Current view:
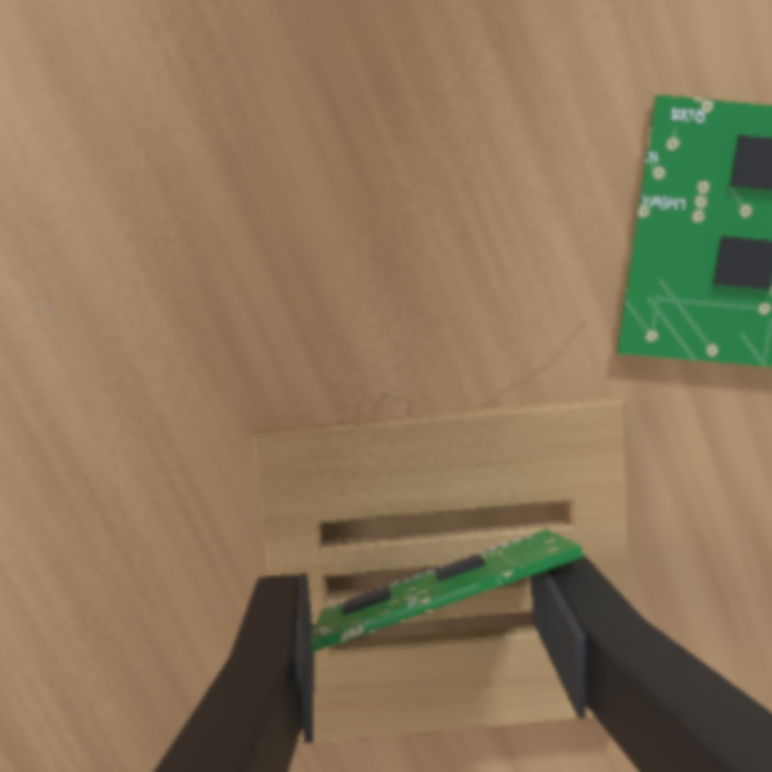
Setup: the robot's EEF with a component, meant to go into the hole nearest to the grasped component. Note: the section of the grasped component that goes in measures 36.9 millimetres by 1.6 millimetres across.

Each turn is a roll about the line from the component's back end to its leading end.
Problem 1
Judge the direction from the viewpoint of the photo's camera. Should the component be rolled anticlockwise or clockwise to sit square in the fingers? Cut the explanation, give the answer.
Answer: Clockwise
